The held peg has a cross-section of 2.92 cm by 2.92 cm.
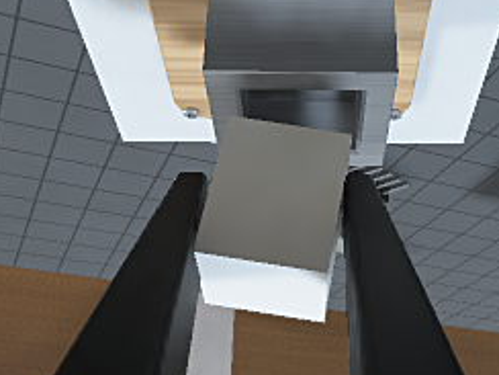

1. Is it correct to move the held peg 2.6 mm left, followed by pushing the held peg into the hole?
Not yet. That move goes the wrong way. Swing the held peg's back end 10° right and 3° to the far side, pivoting on its leading end. Shift the held peg 2.6 mm right. Then slide it straight in.
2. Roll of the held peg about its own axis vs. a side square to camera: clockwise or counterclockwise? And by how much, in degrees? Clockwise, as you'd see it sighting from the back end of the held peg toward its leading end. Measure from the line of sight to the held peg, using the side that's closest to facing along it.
counterclockwise, 7°
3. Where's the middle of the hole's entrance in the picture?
(301, 124)
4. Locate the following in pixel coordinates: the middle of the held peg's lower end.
(290, 157)
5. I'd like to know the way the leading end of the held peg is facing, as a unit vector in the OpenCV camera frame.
[0.15, -0.85, 0.51]
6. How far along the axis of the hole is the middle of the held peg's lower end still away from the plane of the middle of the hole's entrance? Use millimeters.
9.8 mm
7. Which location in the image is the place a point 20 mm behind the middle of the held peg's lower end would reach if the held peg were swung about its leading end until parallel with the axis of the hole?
(289, 231)
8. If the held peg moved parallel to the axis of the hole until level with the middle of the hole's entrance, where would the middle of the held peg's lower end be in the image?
(291, 124)
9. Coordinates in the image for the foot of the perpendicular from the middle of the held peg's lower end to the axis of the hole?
(301, 157)
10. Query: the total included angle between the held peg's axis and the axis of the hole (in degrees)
10°
